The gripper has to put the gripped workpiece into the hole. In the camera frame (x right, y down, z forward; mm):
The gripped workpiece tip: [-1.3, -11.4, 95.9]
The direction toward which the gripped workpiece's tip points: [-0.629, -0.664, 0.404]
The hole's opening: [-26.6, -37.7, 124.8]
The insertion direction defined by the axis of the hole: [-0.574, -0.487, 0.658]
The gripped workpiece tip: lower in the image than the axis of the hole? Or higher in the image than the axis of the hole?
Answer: lower
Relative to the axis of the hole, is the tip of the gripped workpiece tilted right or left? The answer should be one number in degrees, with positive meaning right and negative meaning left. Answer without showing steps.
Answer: -6
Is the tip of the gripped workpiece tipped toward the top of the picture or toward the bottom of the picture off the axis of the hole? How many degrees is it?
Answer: up, 17°
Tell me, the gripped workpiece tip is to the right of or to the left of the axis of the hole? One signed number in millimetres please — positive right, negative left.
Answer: -1.6
